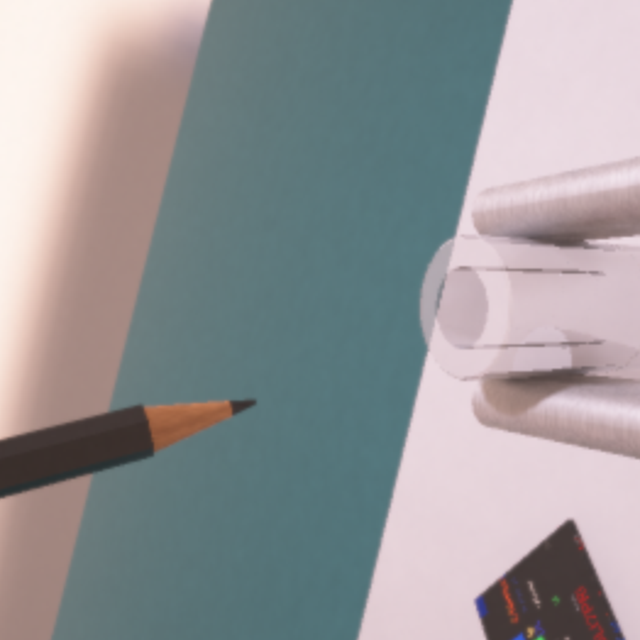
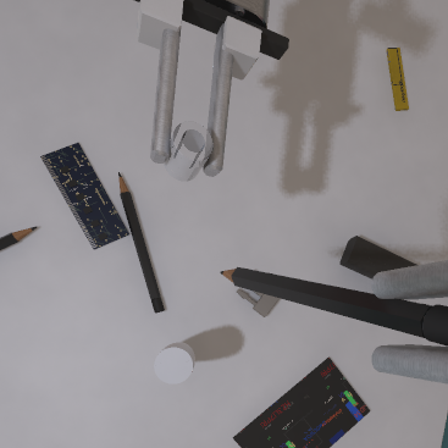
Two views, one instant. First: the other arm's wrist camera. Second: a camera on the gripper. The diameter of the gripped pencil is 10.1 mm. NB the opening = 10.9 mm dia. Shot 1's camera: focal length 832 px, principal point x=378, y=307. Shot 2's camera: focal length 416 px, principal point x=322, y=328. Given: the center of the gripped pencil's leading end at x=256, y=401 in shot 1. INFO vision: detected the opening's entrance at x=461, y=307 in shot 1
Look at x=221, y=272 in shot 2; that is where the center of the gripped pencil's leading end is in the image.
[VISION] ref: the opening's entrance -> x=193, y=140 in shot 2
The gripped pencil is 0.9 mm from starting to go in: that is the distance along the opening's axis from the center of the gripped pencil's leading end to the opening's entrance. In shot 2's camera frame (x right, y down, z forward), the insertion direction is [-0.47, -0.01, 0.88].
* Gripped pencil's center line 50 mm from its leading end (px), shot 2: x=274, y=285
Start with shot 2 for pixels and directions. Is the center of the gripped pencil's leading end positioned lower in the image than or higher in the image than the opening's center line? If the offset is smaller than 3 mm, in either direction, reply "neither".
Lower
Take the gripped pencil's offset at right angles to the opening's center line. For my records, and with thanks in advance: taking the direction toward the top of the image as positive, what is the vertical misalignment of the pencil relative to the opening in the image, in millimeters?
-63.4 mm
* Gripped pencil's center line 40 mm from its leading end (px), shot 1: x=37, y=459
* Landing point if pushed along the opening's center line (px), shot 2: x=220, y=272
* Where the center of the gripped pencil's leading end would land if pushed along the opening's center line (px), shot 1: x=260, y=401
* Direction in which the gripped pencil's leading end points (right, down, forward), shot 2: [-0.62, -0.21, 0.75]
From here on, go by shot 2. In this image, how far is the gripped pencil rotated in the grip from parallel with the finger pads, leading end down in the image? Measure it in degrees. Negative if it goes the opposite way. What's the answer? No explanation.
-11
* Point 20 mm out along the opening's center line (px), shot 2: x=202, y=123
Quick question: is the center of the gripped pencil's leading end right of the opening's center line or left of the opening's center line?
Right
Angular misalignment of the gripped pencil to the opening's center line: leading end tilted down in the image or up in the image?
Up
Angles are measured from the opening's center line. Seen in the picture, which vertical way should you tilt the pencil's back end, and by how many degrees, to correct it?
Up, 11°
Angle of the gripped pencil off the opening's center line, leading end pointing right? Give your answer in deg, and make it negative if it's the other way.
-11
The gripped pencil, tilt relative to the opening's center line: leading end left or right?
Left
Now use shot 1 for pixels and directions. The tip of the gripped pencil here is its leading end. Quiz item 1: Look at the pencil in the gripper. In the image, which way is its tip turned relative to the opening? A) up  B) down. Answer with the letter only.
A
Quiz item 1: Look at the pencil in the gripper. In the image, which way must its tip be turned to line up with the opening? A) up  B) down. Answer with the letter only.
B
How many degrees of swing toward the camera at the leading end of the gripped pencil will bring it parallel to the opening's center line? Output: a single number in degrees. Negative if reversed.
-11
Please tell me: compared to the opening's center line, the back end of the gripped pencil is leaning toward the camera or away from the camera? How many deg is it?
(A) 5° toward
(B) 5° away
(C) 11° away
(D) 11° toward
C
